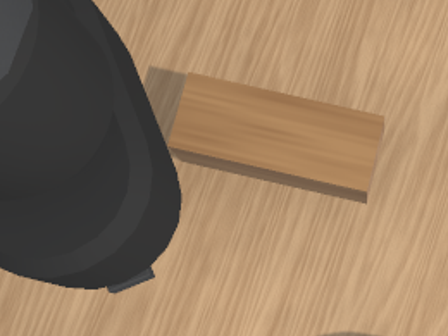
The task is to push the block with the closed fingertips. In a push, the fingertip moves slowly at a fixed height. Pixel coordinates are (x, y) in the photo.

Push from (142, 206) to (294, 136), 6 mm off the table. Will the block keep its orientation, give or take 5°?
No.
